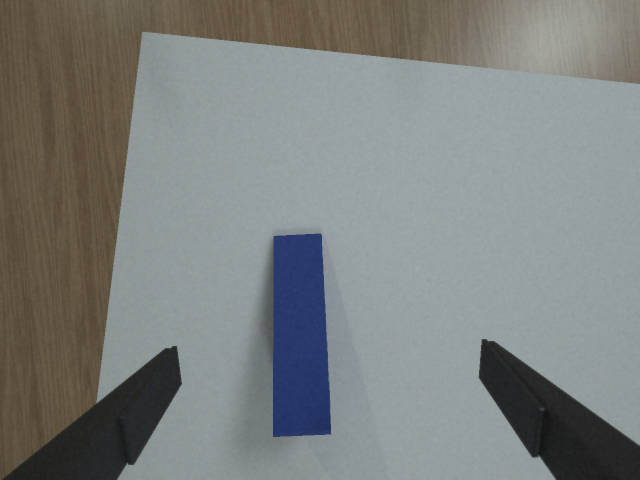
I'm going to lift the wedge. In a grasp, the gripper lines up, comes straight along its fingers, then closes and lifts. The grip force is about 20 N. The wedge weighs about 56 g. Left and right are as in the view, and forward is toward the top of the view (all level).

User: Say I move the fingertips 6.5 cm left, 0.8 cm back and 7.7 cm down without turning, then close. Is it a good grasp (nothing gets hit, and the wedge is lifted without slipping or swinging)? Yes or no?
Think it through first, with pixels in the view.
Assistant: Open fingertips: (117, 336) and (307, 332)
Their height above the table: 1.3 cm
Way in: a finger hits the wedge at (309, 361).
Answer: No

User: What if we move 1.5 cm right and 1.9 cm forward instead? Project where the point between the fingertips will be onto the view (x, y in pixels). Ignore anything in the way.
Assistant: (371, 308)

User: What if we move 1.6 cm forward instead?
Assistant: (328, 316)
